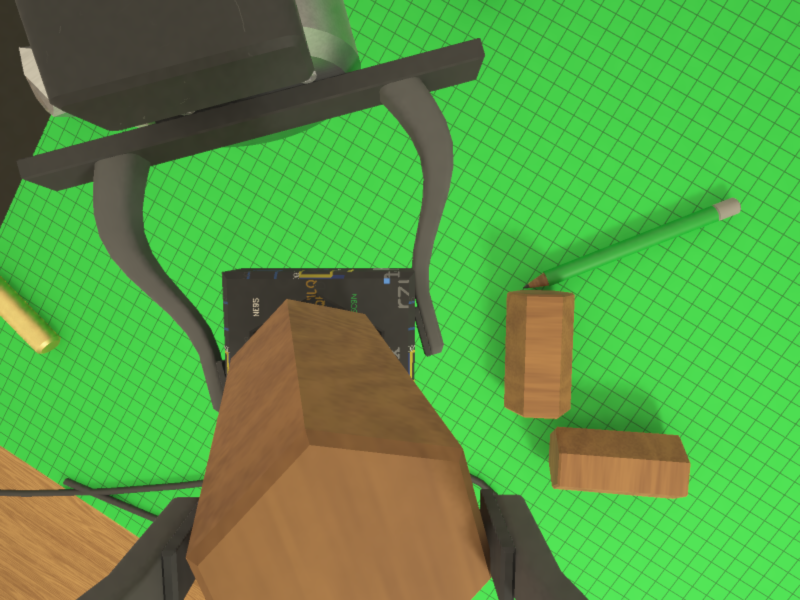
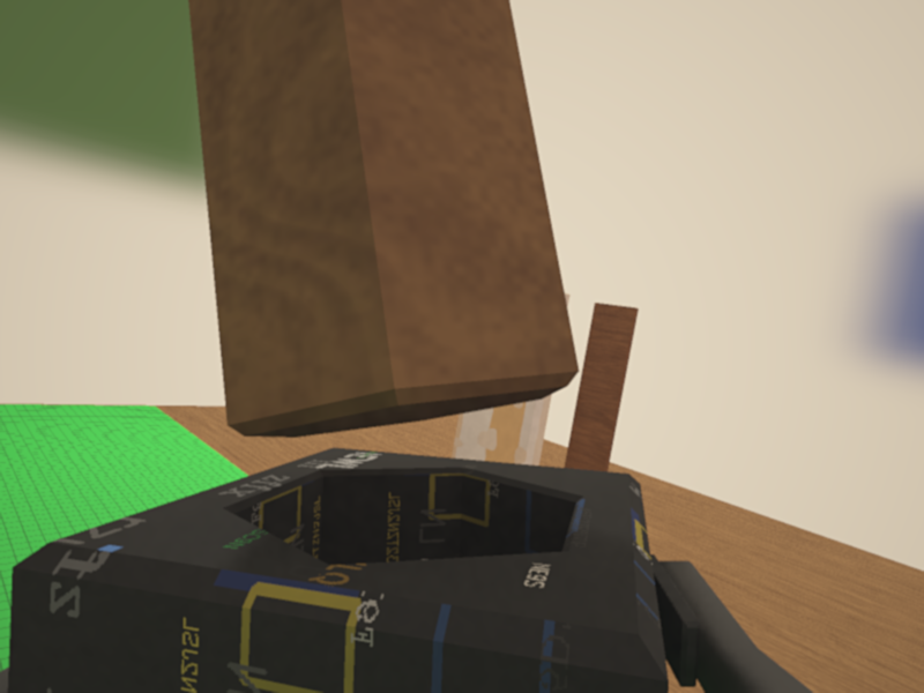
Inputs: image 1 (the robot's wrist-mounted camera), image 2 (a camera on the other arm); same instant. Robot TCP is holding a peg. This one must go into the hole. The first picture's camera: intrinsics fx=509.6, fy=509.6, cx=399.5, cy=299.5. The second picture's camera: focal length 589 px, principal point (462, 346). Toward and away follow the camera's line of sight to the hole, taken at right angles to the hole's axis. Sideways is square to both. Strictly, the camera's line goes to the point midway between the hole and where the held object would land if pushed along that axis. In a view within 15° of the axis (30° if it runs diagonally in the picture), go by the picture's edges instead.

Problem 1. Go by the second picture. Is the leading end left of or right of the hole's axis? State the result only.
left
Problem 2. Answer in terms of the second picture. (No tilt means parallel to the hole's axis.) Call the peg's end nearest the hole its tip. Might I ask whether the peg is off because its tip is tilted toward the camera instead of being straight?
Yes
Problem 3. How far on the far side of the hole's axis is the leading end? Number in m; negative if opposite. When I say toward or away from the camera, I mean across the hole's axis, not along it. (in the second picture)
-0.0023
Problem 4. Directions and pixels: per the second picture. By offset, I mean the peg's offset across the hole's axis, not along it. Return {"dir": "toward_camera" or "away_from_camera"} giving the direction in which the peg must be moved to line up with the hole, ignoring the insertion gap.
{"dir": "away_from_camera"}
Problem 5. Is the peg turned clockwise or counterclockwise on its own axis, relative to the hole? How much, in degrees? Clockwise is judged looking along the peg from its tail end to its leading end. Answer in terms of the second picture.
counterclockwise, 16°
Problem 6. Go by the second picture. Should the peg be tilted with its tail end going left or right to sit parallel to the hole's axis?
right
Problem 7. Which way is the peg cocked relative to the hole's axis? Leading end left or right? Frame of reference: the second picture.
right
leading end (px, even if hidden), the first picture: (311, 369)
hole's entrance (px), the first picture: (317, 368)
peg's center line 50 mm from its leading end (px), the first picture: (335, 481)
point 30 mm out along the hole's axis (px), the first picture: (297, 404)
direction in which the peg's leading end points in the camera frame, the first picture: [-0.24, -0.21, 0.95]
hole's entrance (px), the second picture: (417, 501)
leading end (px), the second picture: (414, 415)
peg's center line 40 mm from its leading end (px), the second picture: (367, 82)
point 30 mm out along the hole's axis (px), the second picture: (426, 236)
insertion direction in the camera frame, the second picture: [-0.04, 1.00, 0.00]
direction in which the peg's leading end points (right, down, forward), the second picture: [0.15, 0.98, -0.16]
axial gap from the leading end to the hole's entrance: 0.0100 m
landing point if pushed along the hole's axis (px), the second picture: (410, 507)
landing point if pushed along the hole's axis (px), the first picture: (317, 360)
